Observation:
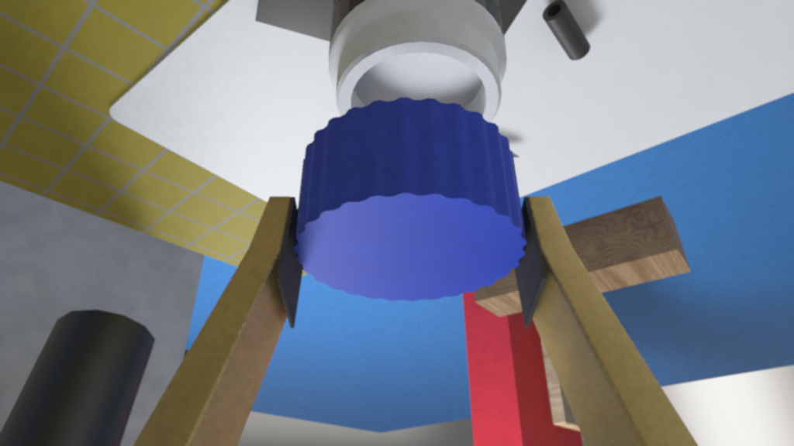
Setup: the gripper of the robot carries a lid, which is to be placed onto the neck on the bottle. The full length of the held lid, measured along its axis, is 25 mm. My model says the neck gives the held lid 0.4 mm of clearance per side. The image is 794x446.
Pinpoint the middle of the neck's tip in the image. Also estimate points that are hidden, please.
(418, 105)

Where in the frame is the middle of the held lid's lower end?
(407, 171)

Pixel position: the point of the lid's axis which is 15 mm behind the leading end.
(408, 220)

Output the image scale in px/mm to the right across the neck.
3.3

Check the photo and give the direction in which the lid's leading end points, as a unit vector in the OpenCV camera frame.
[-0.01, -0.86, 0.51]

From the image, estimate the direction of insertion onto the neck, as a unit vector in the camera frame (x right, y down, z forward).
[0.00, -0.86, 0.51]

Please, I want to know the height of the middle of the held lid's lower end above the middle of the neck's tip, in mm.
29.5 mm

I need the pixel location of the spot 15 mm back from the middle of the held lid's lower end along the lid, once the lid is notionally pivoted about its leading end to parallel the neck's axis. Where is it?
(408, 220)

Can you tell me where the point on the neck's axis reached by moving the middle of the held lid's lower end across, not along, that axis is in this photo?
(421, 186)

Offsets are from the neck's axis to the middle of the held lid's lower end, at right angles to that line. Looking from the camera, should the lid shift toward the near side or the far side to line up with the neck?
Far side

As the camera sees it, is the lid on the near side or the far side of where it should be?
the near side

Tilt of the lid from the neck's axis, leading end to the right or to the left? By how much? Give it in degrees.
0 degrees

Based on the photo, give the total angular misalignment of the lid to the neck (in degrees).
0 degrees
